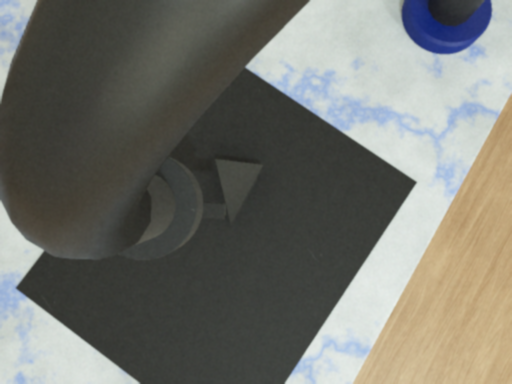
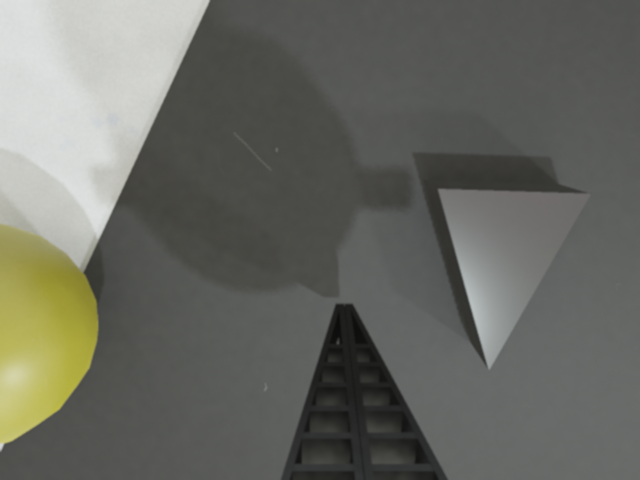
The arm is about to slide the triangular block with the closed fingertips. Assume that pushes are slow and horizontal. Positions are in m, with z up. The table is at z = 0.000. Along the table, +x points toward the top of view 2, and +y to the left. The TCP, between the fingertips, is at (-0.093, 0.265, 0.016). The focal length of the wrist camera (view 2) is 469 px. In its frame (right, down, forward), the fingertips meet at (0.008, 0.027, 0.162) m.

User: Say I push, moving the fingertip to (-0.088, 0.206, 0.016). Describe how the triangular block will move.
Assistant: It slides, and turns counterclockwise by about 35° (seen from above).

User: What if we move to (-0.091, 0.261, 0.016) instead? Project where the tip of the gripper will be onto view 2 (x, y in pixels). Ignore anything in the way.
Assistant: (354, 311)
